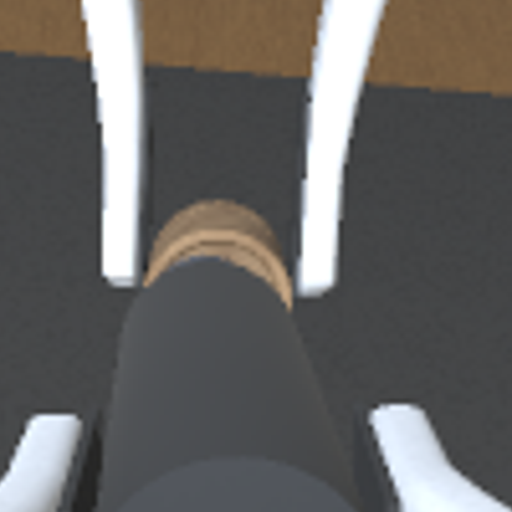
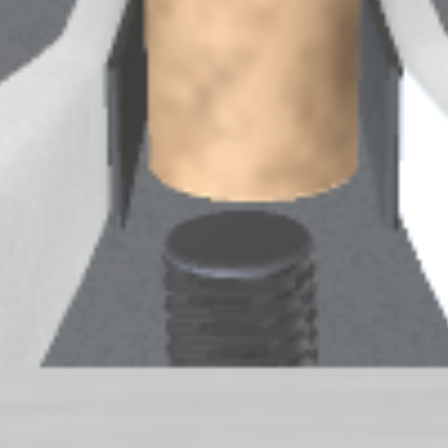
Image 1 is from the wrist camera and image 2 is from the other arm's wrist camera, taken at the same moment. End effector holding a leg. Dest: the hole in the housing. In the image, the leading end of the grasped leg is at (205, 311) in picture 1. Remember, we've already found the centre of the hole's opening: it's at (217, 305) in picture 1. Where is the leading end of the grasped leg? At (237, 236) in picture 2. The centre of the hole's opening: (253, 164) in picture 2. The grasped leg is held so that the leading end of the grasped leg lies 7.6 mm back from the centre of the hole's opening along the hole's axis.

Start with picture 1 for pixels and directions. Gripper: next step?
Move the leg 2 mm right and 1 mm toward the bottom of the picture. Then slide it straight in.
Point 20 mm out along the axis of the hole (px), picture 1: (217, 334)
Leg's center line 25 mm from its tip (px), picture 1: (209, 351)
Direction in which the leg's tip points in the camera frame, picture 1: [0.01, -0.25, 0.97]
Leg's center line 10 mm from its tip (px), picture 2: (241, 326)
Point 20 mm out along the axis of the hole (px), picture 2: (254, 344)
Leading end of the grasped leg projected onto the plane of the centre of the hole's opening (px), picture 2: (237, 166)
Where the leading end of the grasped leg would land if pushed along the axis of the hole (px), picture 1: (205, 301)
